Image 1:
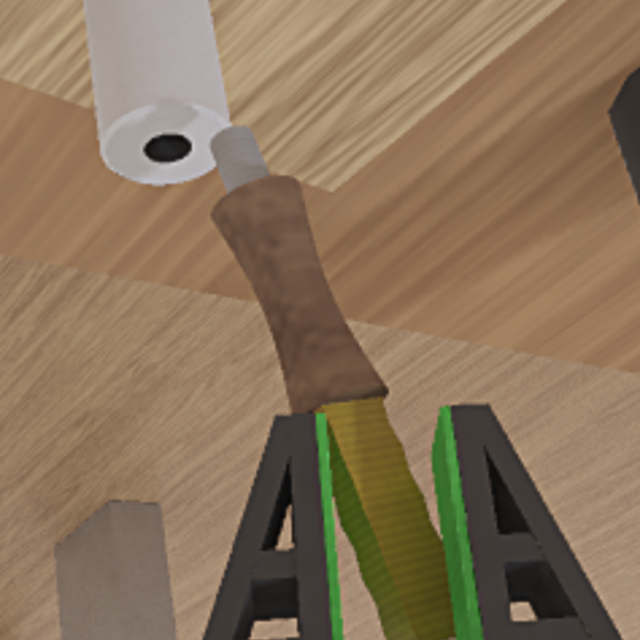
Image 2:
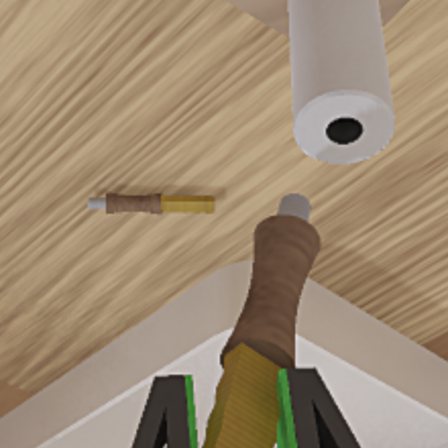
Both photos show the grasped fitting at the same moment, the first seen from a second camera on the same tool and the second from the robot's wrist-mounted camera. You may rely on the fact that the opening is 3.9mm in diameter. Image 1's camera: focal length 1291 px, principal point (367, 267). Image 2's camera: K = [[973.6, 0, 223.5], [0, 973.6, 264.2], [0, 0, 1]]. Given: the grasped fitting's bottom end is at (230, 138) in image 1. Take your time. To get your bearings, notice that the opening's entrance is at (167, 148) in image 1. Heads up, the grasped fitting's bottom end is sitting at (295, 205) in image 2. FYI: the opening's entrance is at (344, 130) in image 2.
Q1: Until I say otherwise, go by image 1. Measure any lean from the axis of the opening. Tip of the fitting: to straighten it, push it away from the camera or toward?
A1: Away
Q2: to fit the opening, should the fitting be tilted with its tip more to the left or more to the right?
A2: right
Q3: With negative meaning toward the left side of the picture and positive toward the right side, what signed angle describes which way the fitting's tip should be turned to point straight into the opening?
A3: +11°
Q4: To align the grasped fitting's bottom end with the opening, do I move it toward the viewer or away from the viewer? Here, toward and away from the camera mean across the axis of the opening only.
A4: away
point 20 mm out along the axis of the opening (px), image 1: (199, 359)
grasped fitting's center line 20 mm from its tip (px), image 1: (323, 366)
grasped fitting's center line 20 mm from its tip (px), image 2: (263, 337)
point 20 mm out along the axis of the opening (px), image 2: (357, 276)
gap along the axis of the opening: 0.49 cm
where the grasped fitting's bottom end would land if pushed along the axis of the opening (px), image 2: (294, 173)
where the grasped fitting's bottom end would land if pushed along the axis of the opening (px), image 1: (221, 89)
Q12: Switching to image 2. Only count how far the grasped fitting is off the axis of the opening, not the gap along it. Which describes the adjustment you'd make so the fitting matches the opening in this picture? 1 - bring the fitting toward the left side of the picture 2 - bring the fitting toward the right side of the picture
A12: 2
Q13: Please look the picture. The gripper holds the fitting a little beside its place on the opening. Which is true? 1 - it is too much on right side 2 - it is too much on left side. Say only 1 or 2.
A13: 2
